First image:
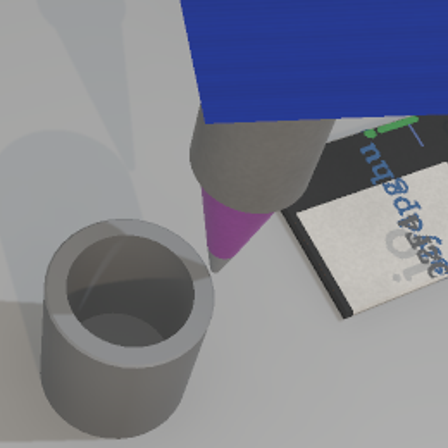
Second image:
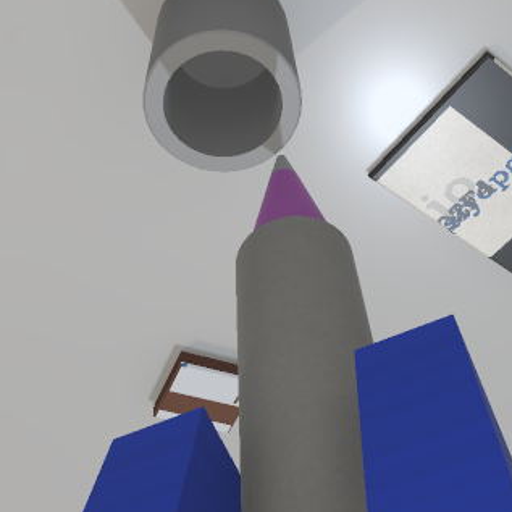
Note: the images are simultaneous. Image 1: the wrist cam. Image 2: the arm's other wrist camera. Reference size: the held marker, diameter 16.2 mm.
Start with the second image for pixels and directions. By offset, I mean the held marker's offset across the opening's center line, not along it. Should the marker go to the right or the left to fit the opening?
It should go to the left.

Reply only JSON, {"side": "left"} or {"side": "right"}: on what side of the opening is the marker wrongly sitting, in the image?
{"side": "right"}

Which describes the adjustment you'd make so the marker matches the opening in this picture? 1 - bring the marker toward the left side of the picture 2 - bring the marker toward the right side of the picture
1

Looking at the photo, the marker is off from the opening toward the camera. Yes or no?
No

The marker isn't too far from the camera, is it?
Yes, it is.
